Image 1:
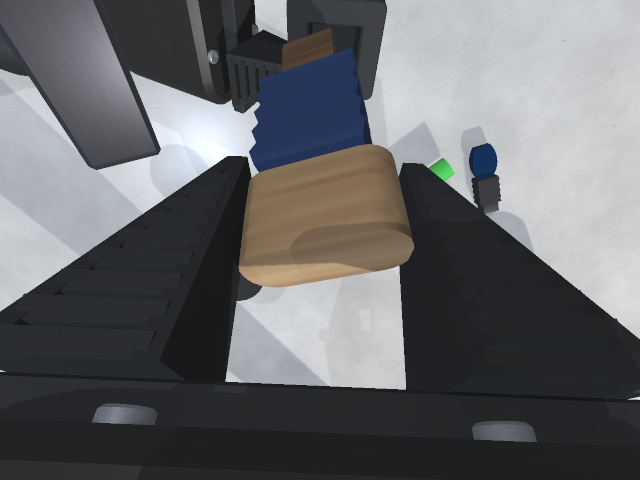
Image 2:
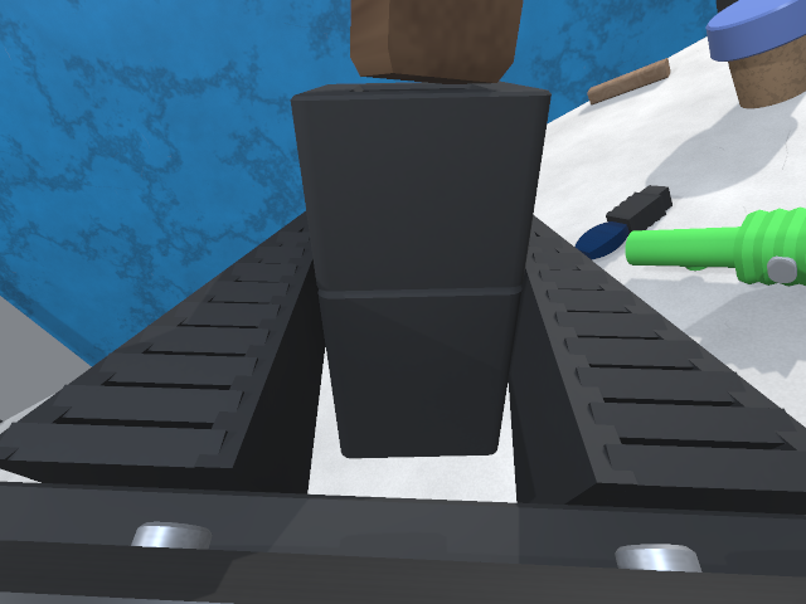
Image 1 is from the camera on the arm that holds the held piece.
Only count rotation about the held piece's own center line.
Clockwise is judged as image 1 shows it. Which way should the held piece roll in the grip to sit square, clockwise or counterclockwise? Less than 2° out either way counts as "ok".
clockwise
